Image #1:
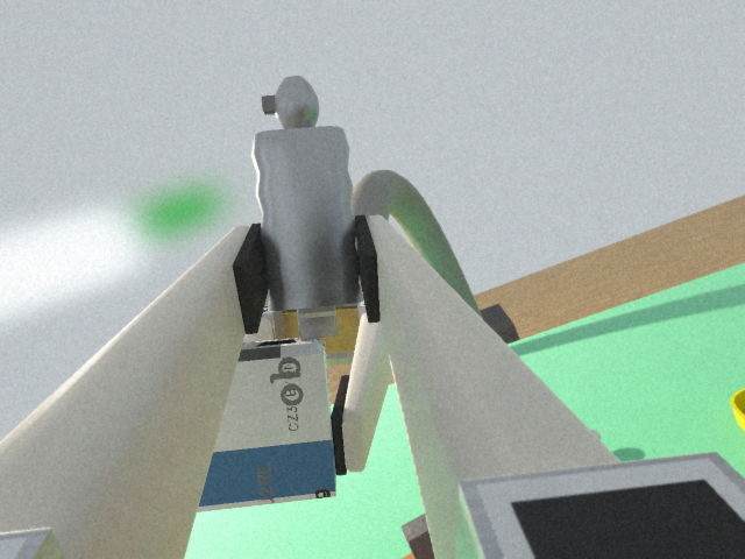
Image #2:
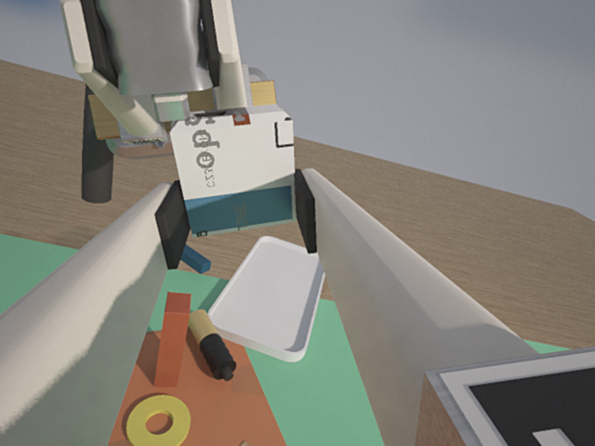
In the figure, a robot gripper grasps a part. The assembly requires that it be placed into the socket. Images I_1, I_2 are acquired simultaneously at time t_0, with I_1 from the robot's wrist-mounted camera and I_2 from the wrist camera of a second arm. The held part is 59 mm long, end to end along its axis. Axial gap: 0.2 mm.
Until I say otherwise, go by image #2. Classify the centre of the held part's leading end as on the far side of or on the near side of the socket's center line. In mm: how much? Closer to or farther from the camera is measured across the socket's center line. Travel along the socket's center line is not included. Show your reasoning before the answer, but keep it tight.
Image #2: leading end at [172, 118], socket at [210, 114]
Image #1: leading end at [319, 336], socket at [277, 342]
Let g be the gap along the axis, d the offset away from image #2's camera, and s the offset to the right in image #2
s ≈ -9.6 mm
In image #2 it looks -0.2 mm out along the axis: 0.97 g + 0.23 d + 0.01 s = -0.2
In image #1 it looks 0.3 mm out along the axis: 0.99 g - 0.17 d + 0.02 s = 0.3
Solving: g = 0.2 mm, d = -1.5 mm
=> near side, 1.5 mm

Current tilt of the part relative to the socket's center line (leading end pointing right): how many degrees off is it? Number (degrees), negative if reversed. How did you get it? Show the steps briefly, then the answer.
Leading end at [172, 118]
20 mm back along its center line: [155, 30]
If it were straight, that would be at [154, 30]
The difference has a component of 0.8 px right
At about 4.57 px/mm, that's 0.8 / 4.57 = 0.2 mm
Its back end leans asin(0.2 / 20) = 1° that way, so its leading end points left
=> -1

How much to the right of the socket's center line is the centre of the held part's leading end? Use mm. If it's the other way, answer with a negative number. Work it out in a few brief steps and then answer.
Leading end at [172, 118], socket at [210, 114]
Gap along the axis ≈ 0.2 mm
Pushed straight in, it lands at [173, 119]
Its miss has a component of 37.5 px left
Scale that way ≈ 3.91 px/mm
Offset = 37.5 / 3.91 = 9.6 mm
=> -9.6

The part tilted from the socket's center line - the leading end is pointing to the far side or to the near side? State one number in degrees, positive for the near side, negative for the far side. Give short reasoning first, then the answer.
If it were straight, the part would be seen about 77° from end-on
It's seen about 76° from end-on
Its back end leans 77 - 76 = 1° to the near side, so its leading end points to the far side
=> -1

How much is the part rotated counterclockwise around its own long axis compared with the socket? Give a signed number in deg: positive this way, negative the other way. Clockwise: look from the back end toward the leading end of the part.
0
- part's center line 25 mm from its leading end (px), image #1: [308, 228]
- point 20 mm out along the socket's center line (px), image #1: [268, 254]
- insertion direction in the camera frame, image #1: [0.08, 1.00, 0.05]
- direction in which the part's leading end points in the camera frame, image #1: [0.09, 0.99, 0.03]
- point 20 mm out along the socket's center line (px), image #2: [197, 29]
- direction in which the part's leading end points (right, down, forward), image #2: [0.03, 0.85, 0.52]
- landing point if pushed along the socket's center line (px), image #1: [319, 337]
